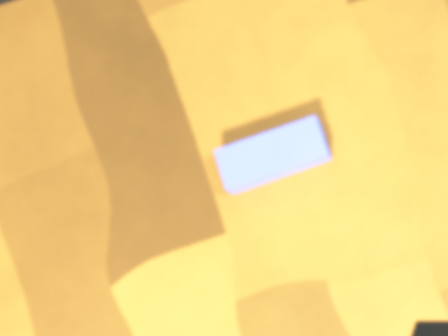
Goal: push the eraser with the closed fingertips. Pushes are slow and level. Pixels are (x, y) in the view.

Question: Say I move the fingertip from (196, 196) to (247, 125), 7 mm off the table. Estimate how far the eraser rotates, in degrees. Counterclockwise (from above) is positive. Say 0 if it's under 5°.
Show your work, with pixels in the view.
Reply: In the view, it goes mostly up.
The center of mass is at (274, 154).
The push's line passes left of the center of mass.
Pushing up, left of the center of mass, turns it clockwise.
Answer: -42
